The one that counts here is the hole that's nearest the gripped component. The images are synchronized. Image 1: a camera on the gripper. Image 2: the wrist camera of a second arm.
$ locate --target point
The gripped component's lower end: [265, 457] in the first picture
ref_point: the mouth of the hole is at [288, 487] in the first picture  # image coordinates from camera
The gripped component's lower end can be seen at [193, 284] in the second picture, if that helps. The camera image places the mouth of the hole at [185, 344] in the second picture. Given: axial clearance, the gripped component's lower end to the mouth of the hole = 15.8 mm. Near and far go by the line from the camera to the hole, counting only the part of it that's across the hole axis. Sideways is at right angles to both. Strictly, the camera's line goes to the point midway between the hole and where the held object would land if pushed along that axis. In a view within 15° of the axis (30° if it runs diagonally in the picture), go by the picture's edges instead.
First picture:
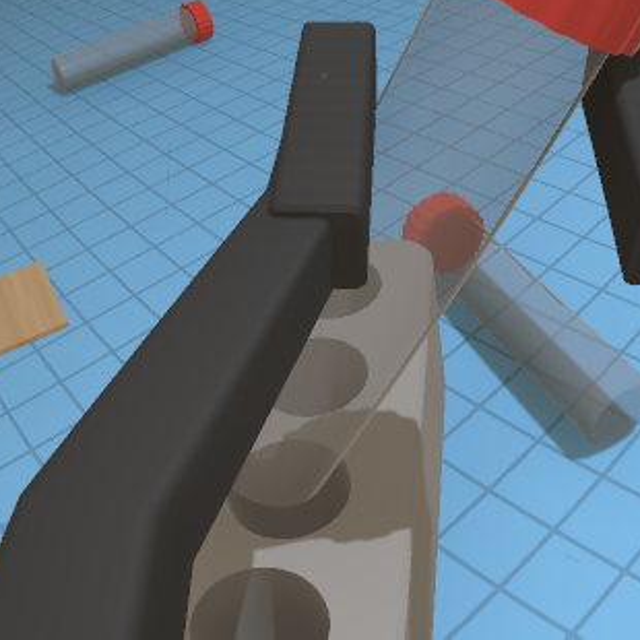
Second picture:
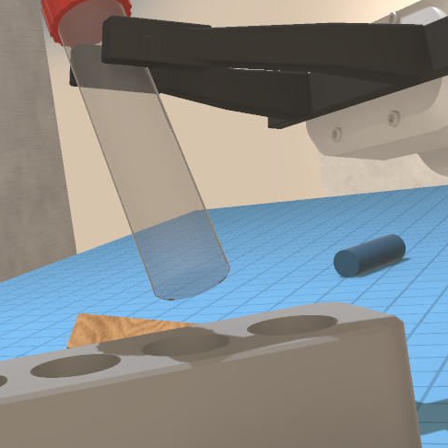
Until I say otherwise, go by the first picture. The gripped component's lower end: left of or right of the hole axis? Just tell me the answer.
left
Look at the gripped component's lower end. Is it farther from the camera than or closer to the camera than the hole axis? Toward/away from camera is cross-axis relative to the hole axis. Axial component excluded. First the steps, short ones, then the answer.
The first picture: tip at [265, 457], hole at [288, 487]
The second picture: tip at [193, 284], hole at [185, 344]
Let g be the gap along the axis, d the offset away from the first picture's camera, and s the offset to the right in the first picture
s ≈ -2.1 mm
In the first picture it looks 6.2 mm out along the axis: 0.61 g + 0.8 d + 0.01 s = 6.2
In the second picture it looks 15.8 mm out along the axis: 0.98 g - 0.14 d + 0.15 s = 15.8
Solving: g = 15.8 mm, d = -4.3 mm
Final answer: closer
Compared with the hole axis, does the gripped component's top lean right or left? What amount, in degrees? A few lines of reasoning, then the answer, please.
Tip at [265, 457]
50 mm back along its center line: [384, 259]
If it were straight, that would be at [191, 232]
The difference has a component of 175.3 px right
At about 7.24 px/mm, that's 175.3 / 7.24 = 24.2 mm
Its top leans asin(24.2 / 50) = 29° that way, so its tip points left
Final answer: 29 degrees right
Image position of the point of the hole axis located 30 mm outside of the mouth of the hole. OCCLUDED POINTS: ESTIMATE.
[253, 385]
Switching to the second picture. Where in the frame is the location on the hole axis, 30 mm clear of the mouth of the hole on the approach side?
[169, 235]
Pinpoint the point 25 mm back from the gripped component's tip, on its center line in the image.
[162, 204]
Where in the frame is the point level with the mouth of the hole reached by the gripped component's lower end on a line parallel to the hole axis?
[202, 341]
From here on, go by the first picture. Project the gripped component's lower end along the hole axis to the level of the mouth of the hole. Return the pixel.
[284, 506]
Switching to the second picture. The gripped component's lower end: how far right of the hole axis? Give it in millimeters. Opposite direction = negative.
+4.5
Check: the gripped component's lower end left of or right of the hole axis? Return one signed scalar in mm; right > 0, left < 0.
+4.5
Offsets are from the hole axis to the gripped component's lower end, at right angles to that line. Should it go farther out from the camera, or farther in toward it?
Farther in toward the camera, 1.4 mm.
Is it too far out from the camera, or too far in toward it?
Too far out from the camera, 1.4 mm.
